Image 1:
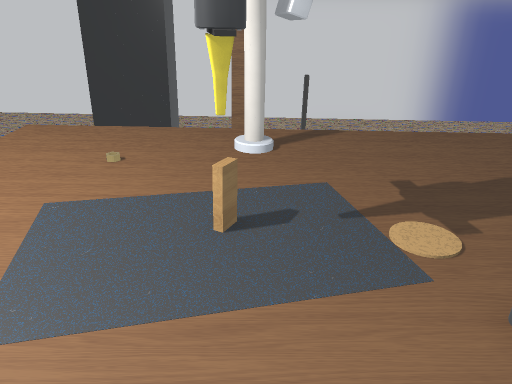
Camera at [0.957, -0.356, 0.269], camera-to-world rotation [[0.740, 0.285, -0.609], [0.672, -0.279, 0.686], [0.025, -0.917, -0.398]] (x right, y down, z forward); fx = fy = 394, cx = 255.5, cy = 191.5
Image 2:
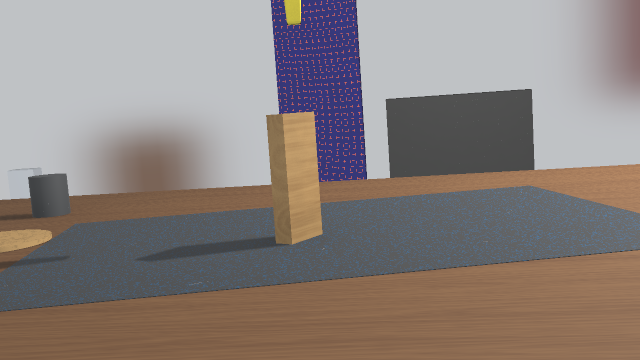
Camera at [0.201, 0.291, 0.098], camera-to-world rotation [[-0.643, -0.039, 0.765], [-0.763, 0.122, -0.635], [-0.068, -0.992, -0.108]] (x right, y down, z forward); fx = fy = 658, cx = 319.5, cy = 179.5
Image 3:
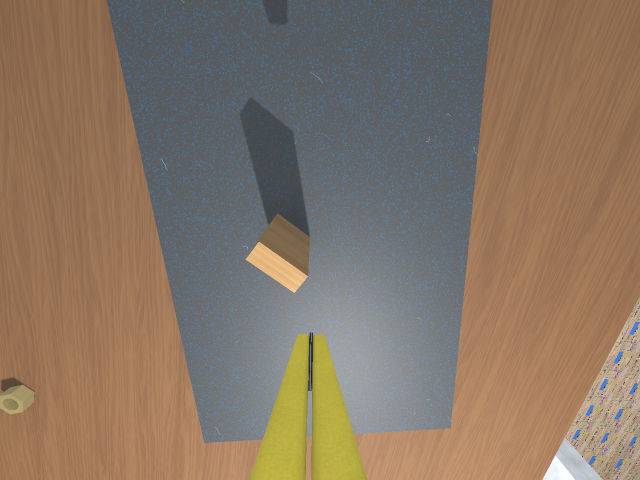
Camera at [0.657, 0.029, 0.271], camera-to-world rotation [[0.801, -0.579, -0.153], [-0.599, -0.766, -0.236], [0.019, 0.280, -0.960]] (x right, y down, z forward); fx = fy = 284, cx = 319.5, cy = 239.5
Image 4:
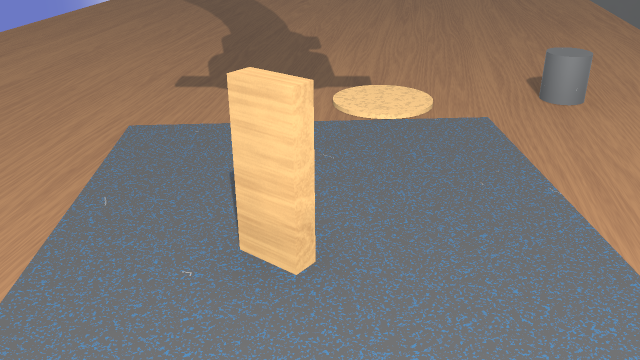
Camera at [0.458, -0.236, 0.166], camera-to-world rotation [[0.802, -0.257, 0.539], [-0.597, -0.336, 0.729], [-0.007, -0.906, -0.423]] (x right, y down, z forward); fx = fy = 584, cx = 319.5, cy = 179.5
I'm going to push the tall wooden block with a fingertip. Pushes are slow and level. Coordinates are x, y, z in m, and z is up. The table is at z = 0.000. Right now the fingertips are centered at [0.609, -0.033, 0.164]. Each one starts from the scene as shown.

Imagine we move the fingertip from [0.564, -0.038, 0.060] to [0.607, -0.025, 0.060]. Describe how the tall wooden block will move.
It starts to tip over.

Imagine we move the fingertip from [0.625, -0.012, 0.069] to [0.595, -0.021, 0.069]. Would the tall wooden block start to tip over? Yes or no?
Yes

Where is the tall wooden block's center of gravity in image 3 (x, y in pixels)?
[284, 246]
